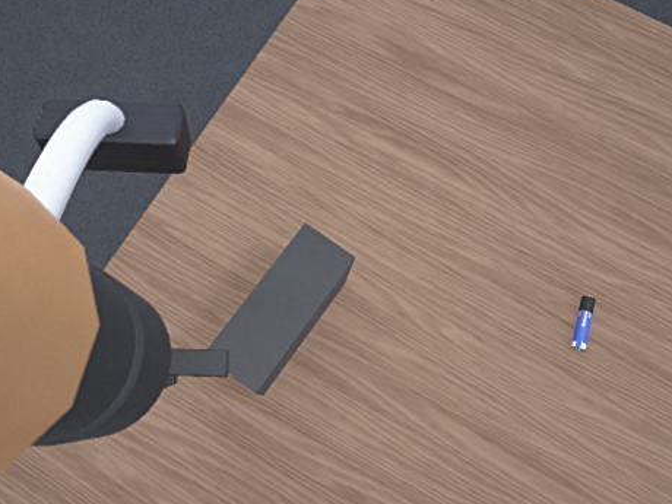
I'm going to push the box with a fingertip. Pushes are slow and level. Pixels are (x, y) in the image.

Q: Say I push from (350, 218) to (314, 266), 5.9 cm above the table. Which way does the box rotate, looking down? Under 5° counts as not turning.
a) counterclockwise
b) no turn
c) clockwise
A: b
